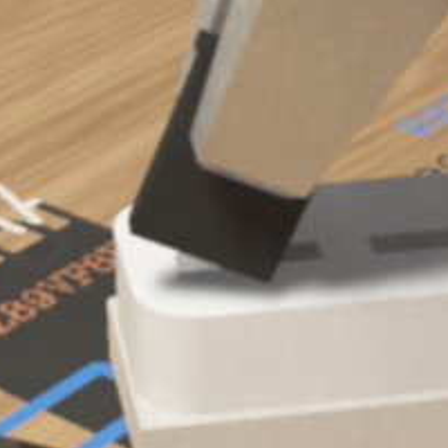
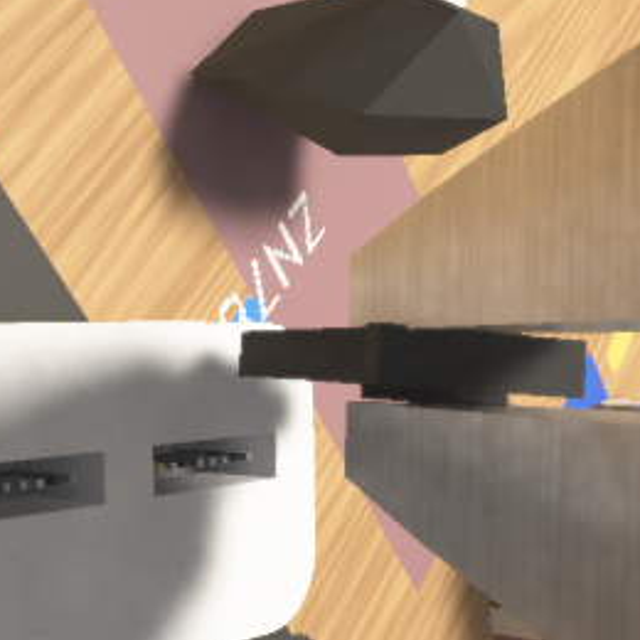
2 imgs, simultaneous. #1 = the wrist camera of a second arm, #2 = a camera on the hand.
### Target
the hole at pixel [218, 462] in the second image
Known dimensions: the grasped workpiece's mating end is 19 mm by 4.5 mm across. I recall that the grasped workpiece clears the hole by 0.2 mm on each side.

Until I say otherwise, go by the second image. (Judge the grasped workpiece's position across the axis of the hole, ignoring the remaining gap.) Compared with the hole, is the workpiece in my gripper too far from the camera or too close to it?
It's too far from the camera.

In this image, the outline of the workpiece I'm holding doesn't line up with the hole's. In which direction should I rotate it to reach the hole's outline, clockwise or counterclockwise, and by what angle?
Counterclockwise, 5°.

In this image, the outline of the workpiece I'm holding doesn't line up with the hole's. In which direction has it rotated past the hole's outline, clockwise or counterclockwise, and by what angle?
Clockwise, 5°.

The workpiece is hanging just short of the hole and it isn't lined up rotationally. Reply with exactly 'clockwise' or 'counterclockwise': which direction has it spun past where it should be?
clockwise

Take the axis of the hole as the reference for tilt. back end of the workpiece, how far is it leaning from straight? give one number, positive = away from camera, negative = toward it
-24°

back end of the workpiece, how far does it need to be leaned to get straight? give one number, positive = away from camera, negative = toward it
+24°

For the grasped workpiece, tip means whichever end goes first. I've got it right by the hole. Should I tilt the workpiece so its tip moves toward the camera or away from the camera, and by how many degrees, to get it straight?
Tip toward the camera, 24°

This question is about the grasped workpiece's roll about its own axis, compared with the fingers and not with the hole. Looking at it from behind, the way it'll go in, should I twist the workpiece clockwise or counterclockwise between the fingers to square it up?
counterclockwise

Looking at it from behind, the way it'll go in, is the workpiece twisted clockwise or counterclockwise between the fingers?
clockwise

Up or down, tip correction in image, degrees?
Down 2°

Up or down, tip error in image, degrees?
Up 2°

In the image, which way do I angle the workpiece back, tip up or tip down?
Tip down

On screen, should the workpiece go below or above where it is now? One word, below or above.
below

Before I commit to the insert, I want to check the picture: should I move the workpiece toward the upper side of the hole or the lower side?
Move it toward the lower side in the picture.

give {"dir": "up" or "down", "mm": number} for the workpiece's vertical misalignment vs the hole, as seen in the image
{"dir": "up", "mm": 11}
